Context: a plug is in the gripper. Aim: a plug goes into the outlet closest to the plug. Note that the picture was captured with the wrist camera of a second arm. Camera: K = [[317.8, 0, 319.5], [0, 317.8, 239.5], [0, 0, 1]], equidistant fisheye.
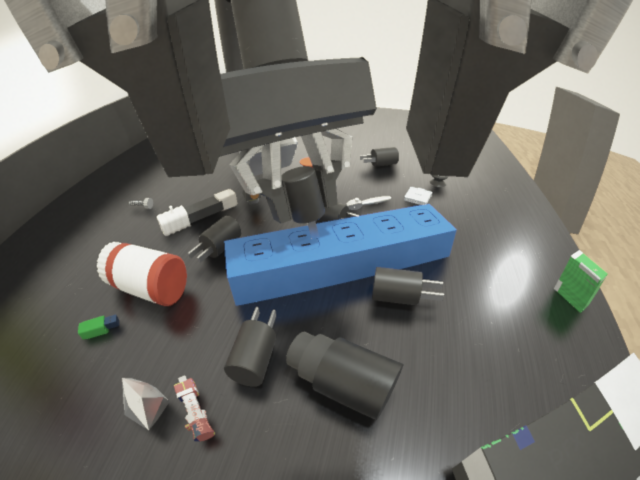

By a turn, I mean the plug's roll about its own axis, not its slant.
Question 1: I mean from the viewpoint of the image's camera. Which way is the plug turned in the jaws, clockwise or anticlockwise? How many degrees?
Clockwise, 18°
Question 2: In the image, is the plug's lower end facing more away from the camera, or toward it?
Away
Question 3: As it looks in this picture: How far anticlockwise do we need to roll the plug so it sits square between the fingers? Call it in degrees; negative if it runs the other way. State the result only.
18
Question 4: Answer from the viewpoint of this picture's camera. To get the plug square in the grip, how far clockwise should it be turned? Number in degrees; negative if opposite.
-18
